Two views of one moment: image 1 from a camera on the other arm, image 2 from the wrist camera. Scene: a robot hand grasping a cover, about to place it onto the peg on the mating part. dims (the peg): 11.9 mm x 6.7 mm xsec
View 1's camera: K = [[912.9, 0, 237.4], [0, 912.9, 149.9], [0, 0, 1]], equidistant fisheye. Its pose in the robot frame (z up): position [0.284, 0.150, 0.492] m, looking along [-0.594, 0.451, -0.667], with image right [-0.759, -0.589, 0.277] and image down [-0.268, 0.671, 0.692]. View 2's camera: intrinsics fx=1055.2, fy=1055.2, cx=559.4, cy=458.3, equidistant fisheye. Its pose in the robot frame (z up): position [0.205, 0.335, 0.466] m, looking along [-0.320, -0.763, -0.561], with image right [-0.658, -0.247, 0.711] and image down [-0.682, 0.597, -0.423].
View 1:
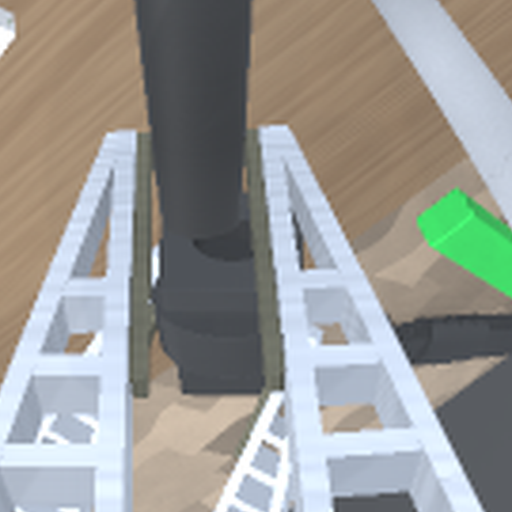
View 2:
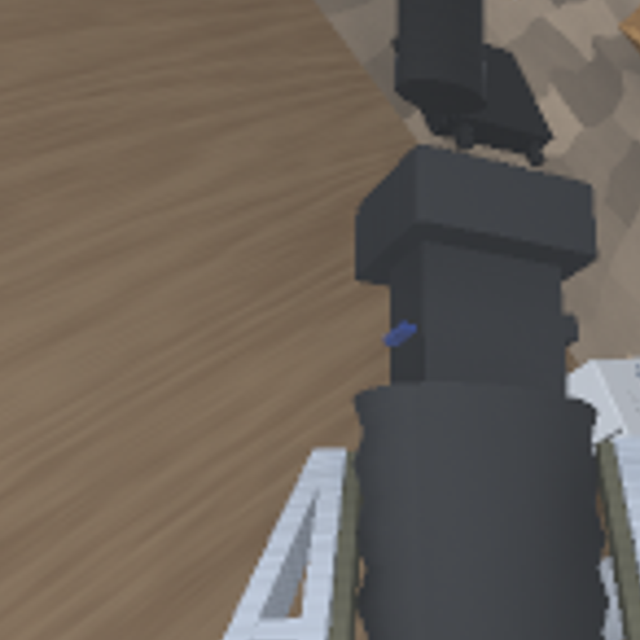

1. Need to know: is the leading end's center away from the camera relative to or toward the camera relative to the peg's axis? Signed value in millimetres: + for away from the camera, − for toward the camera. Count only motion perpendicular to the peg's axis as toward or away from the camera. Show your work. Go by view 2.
View 2: leading end at (472, 195), peg at (441, 97)
View 1: leading end at (231, 239), peg at (200, 217)
Let g be the gap along the axis, d the offset away from view 2's camera, and s the offset to the right in view 2
s ≈ 3.5 mm
In view 2 it looks 11.7 mm out along the axis: 0.85 g + 0.53 d - 0.01 s = 11.7
In view 1 it looks 3.7 mm out along the axis: 0.42 g - 0.78 d + 0.46 s = 3.7
Solving: g = 11.6 mm, d = 3.6 mm
=> 3.6

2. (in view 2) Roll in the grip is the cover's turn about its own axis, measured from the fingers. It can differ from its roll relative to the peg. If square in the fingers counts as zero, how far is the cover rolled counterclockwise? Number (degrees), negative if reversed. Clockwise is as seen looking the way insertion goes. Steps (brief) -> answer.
Across its leading end, its midline runs from (382, 176) to (555, 213)
Square in the fingers, that would run from (374, 199) to (570, 192)
So it's rolled about 29° clockwise
=> -29

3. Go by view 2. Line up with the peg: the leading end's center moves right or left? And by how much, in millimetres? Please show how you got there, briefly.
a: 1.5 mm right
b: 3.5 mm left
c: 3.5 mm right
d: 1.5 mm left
Leading end at (472, 195), peg at (441, 97)
Gap along the axis ≈ 11.6 mm
Pushed straight on, it lands at (470, 111)
Its miss has a component of 29.0 px right
Scale that way ≈ 8.33 px/mm
Offset = 29.0 / 8.33 = 3.5 mm
=> b

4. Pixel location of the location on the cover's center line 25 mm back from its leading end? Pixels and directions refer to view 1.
(229, 293)

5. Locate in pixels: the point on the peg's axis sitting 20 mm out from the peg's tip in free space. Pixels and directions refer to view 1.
(202, 267)

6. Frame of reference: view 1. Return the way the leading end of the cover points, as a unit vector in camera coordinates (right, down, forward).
[0.02, -0.49, -0.87]

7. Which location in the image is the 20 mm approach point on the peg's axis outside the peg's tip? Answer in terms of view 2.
(443, 248)

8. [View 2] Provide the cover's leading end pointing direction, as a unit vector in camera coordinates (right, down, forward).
[-0.05, -0.98, 0.21]

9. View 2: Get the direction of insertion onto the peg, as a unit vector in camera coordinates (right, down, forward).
[-0.06, -0.98, 0.21]

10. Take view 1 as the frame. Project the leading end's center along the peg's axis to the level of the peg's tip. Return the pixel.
(232, 208)
